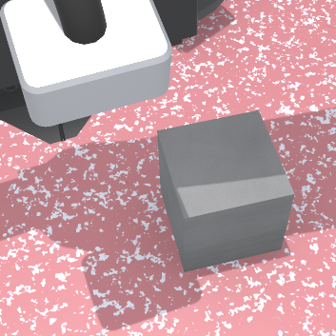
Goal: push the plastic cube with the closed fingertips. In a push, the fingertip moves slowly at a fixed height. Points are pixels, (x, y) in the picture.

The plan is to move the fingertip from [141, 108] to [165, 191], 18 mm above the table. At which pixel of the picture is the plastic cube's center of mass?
[221, 191]

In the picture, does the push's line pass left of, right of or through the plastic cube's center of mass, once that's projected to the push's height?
Left of it

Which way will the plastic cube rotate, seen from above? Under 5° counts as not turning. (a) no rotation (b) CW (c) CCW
c
